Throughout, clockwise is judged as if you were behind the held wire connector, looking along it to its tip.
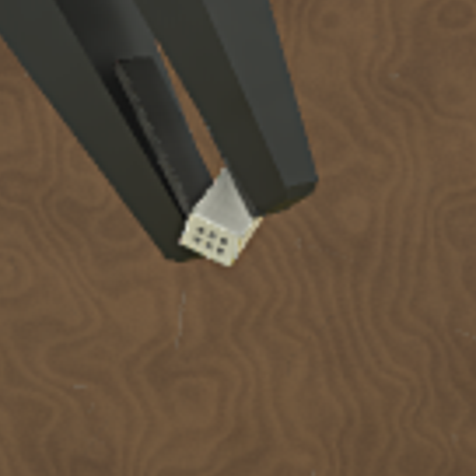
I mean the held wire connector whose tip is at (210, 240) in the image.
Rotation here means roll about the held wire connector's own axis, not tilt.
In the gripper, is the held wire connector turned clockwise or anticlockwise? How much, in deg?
clockwise, 31 degrees
